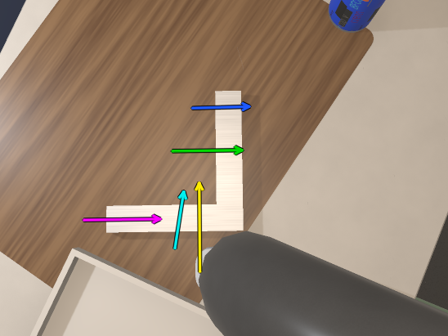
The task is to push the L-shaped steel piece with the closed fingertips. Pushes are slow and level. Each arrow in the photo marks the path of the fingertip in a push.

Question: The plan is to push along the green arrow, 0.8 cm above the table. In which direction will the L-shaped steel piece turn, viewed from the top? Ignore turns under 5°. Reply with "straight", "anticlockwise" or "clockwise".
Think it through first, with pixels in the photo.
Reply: The push goes from (172, 151) to (241, 150).
In the photo, it goes mostly right.
The center of mass is at (200, 185).
The push's line passes above the center of mass.
Pushing right, above the center of mass, turns it clockwise.
Answer: clockwise
